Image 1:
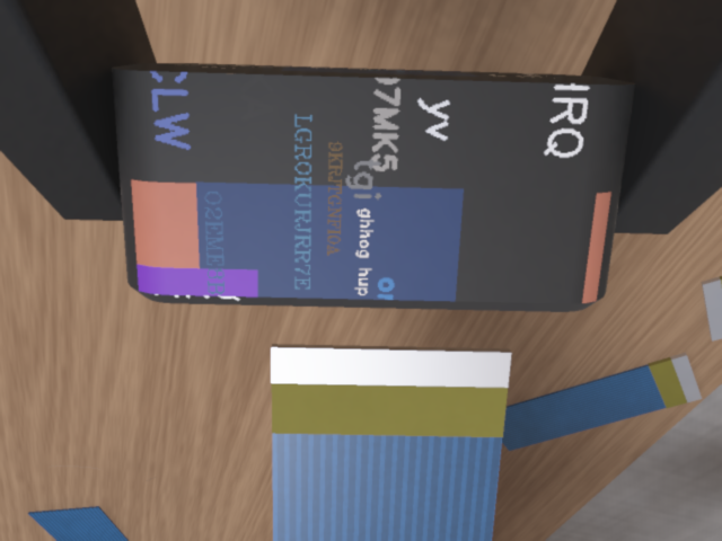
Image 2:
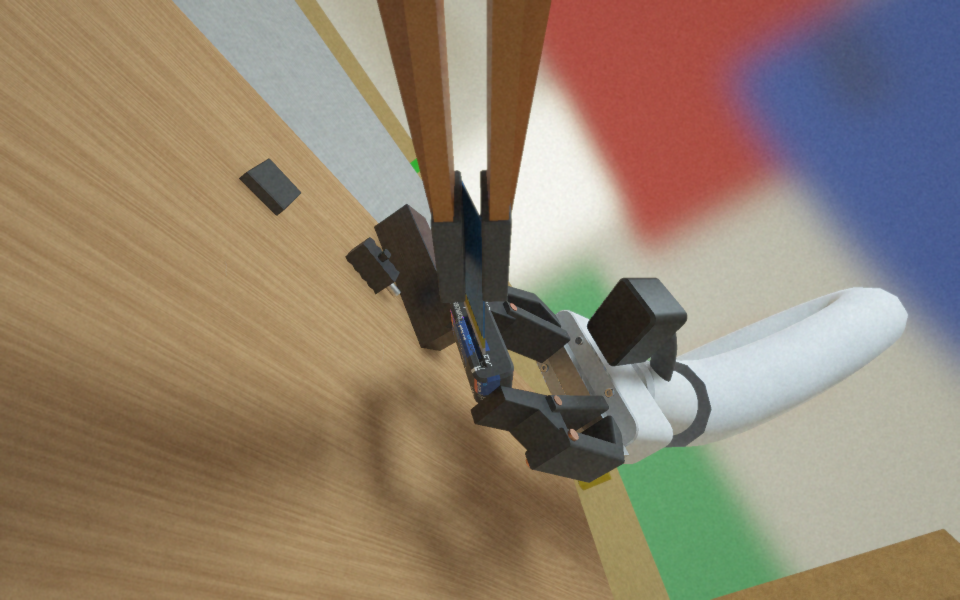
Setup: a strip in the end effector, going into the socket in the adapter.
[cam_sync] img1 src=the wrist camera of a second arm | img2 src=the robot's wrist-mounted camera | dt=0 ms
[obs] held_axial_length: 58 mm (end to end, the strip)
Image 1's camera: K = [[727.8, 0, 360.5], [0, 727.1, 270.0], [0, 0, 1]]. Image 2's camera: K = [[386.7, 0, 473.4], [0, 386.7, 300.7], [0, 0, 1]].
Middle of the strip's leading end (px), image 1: (391, 348)
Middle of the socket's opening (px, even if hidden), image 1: (394, 272)
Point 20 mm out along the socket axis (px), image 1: (386, 447)
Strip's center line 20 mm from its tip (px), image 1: (383, 511)
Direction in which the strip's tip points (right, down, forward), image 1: [0.03, -0.95, -0.31]
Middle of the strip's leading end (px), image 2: (474, 328)
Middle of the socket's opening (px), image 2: (474, 340)
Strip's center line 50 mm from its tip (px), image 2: (470, 221)
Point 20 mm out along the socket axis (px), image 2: (473, 308)
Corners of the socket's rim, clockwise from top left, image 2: (463, 316), (467, 315), (486, 366), (481, 368)
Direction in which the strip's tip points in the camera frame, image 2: [0.02, 0.65, 0.76]
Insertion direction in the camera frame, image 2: [0.02, 0.65, 0.76]
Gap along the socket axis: 8.2 mm
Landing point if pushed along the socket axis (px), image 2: (474, 340)
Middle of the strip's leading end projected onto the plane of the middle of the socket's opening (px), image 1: (395, 273)
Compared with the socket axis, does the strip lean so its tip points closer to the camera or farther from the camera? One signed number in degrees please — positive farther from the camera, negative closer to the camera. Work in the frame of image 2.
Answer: 0.0
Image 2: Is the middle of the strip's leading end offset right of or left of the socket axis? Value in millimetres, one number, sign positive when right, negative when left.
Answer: 0.1
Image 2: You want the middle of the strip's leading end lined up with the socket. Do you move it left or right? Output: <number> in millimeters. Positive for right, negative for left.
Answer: -0.1
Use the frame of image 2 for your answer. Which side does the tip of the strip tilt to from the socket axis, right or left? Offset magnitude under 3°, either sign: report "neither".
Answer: neither
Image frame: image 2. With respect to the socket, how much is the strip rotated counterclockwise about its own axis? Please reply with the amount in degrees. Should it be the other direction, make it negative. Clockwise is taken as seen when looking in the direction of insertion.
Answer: 0.0
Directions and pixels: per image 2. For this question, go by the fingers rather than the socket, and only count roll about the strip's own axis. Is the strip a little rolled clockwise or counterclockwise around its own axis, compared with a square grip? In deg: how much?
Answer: Counterclockwise, 15.6°
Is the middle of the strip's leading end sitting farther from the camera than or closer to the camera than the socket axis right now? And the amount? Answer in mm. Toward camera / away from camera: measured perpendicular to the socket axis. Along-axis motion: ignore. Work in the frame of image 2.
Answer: 0.0 mm
